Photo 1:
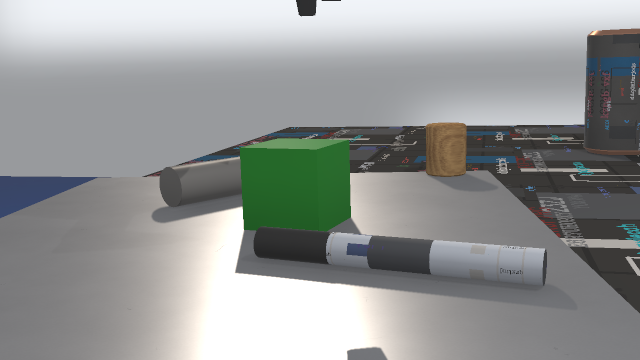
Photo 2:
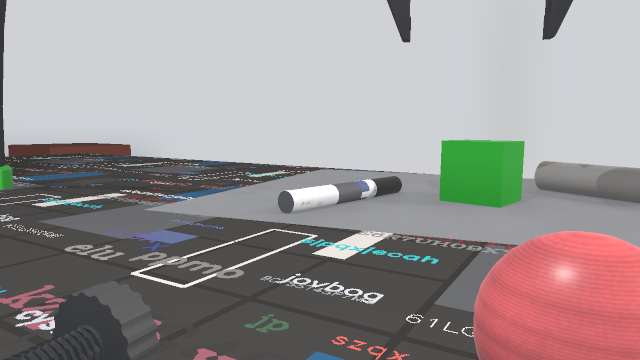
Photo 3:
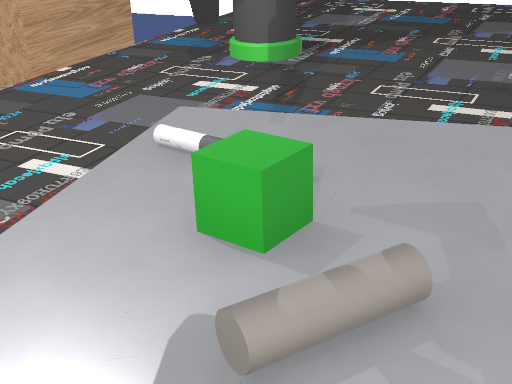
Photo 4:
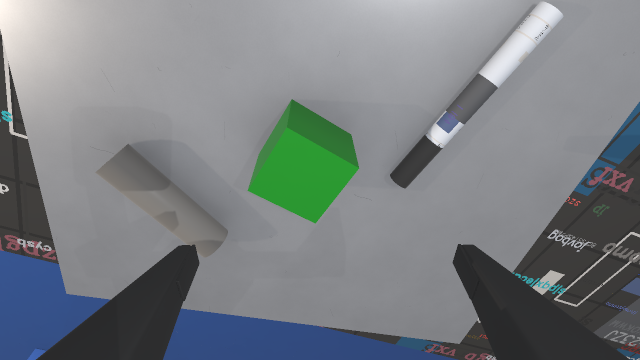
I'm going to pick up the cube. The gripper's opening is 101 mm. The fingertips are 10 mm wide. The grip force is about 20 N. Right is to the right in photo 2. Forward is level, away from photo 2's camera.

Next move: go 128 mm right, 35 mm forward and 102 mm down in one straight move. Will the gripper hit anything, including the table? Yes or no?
No
